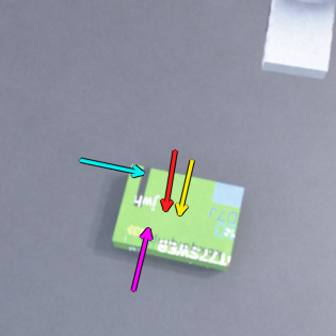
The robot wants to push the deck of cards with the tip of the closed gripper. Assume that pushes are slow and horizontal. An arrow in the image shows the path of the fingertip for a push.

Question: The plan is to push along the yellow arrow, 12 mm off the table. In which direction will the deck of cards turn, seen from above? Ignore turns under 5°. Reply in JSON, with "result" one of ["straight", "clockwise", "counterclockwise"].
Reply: {"result": "straight"}
